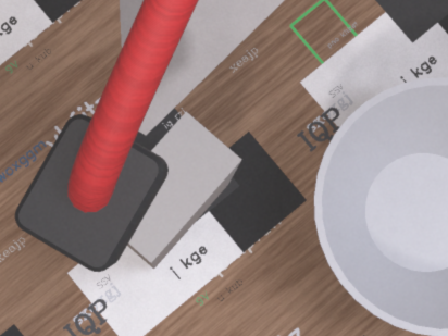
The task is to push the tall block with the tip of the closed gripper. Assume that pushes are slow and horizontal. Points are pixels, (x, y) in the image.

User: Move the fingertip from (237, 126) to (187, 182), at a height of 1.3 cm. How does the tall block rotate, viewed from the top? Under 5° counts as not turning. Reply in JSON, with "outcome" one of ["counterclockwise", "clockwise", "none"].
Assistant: {"outcome": "none"}
